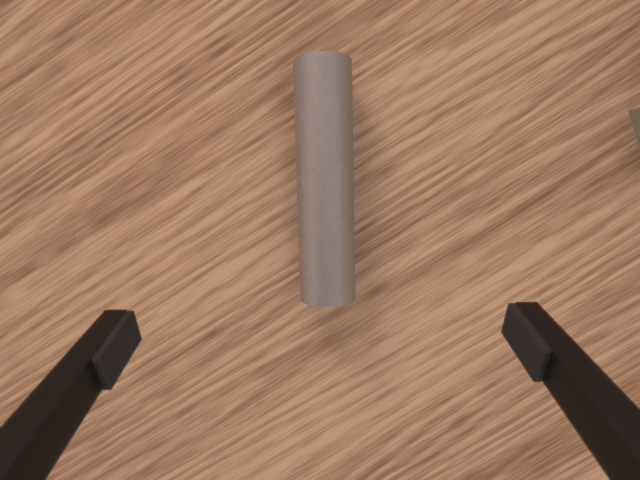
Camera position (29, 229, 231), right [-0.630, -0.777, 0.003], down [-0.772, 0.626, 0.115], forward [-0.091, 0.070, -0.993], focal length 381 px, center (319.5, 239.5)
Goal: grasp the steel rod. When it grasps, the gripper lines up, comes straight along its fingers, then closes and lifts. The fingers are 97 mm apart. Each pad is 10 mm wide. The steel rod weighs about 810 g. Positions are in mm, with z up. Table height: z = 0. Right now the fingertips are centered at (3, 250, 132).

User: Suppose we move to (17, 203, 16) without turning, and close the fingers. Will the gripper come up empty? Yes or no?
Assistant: No

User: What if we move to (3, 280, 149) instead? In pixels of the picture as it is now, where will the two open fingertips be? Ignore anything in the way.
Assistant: (3, 431) and (428, 423)

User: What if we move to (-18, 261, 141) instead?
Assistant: (145, 427) and (532, 419)

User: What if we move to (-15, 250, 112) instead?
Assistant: (204, 343) and (504, 337)

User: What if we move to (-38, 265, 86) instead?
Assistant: (232, 386) and (475, 382)
